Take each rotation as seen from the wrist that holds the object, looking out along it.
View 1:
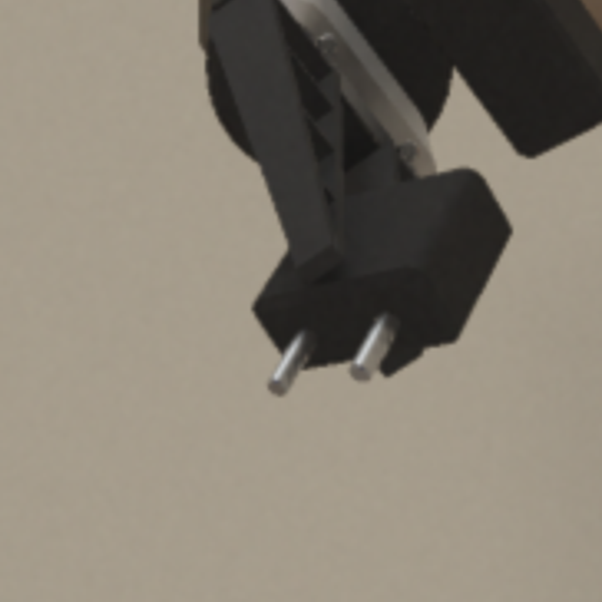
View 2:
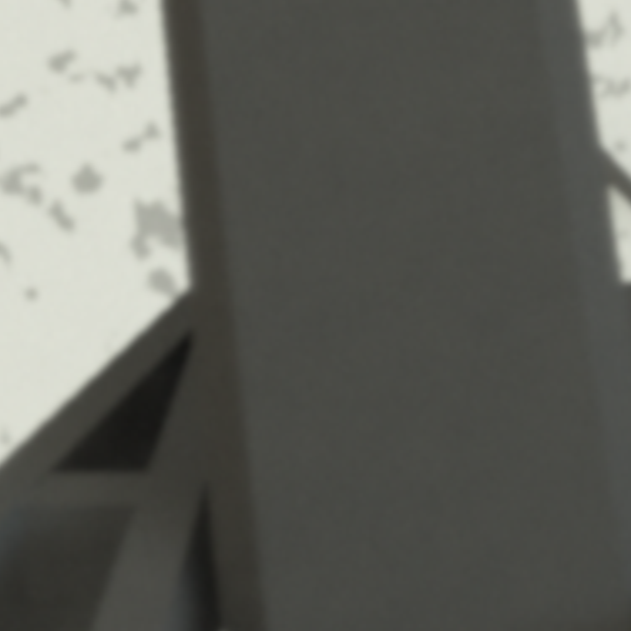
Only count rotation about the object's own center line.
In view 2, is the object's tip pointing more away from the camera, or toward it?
away
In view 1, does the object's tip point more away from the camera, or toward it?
toward
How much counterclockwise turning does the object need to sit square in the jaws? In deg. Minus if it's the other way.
-8
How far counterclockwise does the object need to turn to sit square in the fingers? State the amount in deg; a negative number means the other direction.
-8
